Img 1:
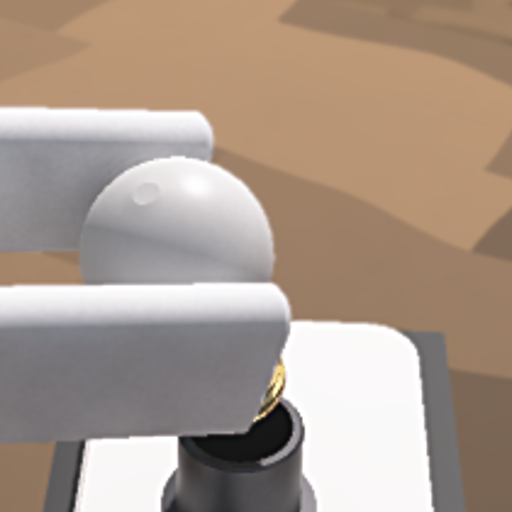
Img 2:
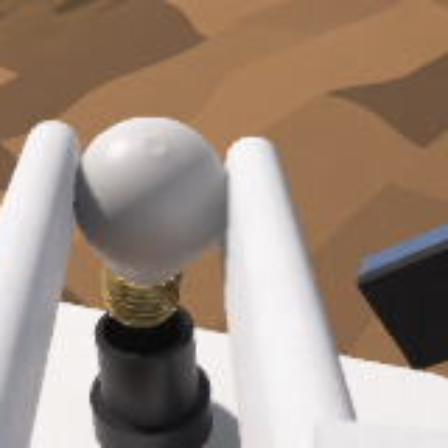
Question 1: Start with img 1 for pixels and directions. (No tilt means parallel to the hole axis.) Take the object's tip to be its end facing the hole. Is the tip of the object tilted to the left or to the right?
The tip is tilted to the right.

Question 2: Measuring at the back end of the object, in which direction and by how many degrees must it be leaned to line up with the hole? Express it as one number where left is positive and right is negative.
-16°

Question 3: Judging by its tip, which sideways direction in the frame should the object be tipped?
Left

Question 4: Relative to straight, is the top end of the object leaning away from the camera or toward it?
It leans 14 degrees toward the camera.
